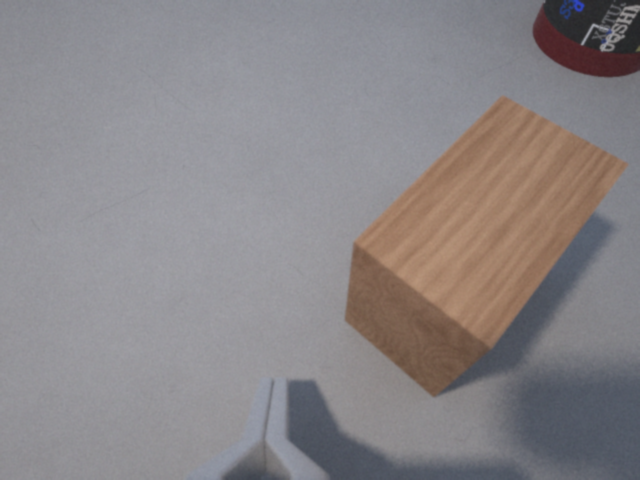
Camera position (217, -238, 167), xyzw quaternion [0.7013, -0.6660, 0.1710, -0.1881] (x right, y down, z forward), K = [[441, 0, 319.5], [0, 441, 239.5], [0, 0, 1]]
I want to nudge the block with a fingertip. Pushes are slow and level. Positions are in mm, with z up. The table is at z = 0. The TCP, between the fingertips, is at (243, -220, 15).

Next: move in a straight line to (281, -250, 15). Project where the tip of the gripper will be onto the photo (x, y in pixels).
(365, 291)

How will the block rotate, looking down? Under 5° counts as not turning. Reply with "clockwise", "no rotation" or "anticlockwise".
clockwise
